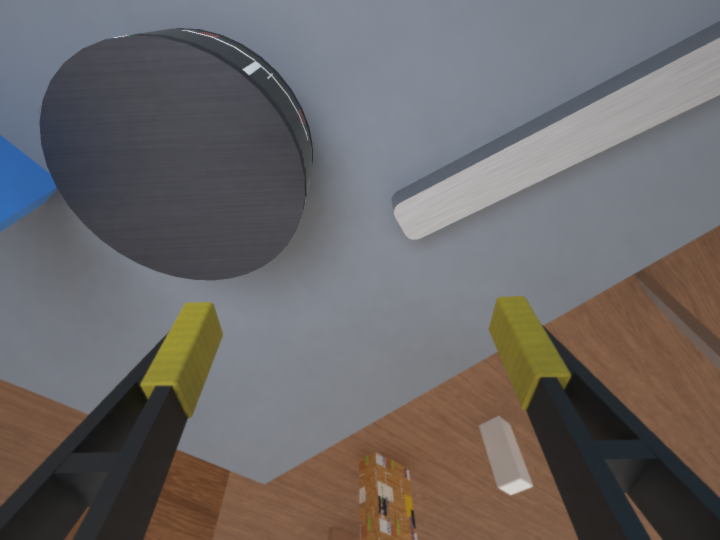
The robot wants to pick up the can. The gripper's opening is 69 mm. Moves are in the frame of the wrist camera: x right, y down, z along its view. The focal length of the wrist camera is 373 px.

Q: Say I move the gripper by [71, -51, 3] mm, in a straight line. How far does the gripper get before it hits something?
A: All the way

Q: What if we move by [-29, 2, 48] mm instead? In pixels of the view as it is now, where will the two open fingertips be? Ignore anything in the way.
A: [190, 306] and [371, 303]

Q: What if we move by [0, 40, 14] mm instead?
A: [237, 449] and [475, 443]

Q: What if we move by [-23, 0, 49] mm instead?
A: [207, 302] and [386, 298]

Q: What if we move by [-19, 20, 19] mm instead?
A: [180, 377] and [408, 372]

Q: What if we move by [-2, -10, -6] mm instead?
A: [201, 279] and [492, 274]

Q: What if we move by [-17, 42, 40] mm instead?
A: [214, 421] and [406, 416]

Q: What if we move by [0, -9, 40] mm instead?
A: [261, 280] and [452, 276]

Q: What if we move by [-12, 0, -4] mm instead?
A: [164, 321] and [449, 315]
